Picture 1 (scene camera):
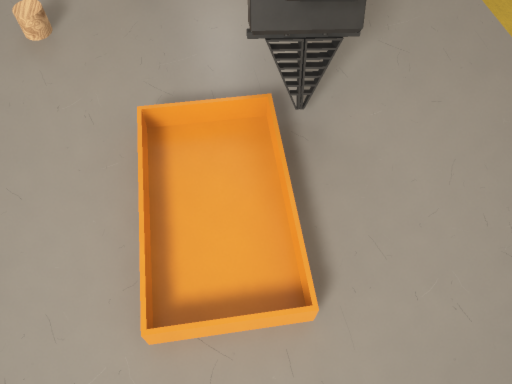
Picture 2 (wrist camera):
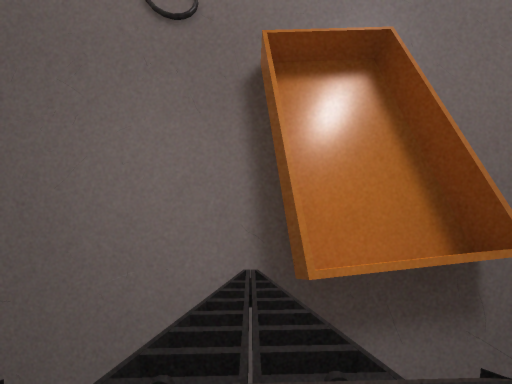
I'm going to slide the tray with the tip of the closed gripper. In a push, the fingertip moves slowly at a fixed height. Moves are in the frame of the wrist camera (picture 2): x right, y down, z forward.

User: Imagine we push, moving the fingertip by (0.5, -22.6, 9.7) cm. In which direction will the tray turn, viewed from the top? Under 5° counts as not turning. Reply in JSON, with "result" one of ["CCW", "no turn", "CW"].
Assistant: {"result": "no turn"}

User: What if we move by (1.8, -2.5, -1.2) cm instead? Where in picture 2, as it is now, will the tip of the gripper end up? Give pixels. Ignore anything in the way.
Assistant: (284, 236)

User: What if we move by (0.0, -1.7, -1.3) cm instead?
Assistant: (249, 252)

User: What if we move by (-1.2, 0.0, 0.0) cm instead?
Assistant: (231, 274)

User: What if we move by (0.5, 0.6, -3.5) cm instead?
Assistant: (261, 327)

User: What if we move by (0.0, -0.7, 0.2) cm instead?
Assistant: (250, 261)
